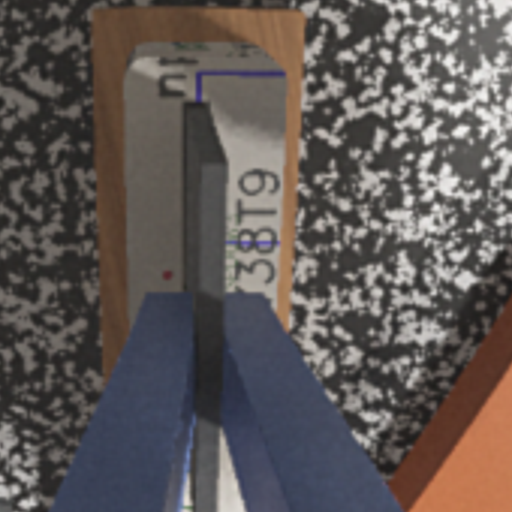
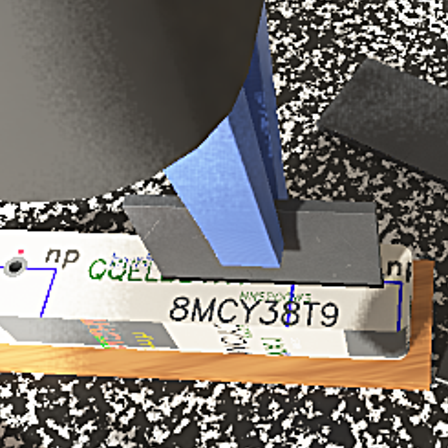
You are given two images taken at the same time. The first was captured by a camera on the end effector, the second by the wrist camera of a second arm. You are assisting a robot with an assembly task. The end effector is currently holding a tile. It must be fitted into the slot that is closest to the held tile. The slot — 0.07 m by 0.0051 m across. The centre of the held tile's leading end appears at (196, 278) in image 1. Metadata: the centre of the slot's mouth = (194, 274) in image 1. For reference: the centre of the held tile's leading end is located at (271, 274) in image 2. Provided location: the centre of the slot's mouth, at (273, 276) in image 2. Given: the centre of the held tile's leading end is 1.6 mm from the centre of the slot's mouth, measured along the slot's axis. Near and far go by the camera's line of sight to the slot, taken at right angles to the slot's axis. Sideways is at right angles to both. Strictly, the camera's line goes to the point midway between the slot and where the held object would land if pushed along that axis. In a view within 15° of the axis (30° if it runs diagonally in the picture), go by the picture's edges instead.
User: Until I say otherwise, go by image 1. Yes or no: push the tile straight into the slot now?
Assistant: Yes. It's lined up and straight, so push it straight in.
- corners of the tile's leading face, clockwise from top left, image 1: (187, 106), (209, 106), (203, 425), (184, 425)
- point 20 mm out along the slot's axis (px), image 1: (200, 317)
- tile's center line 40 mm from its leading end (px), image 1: (209, 378)
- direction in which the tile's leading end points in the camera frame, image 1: [-0.04, -0.48, 0.88]
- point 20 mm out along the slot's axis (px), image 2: (262, 244)
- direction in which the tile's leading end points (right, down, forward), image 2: [0.02, 0.56, 0.83]
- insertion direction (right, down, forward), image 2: [0.02, 0.55, 0.83]
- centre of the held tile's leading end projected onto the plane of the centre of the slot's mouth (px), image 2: (272, 277)
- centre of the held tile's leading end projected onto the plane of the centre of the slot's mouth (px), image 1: (195, 275)
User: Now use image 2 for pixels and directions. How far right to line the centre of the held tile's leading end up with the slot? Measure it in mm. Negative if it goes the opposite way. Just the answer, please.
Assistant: 0
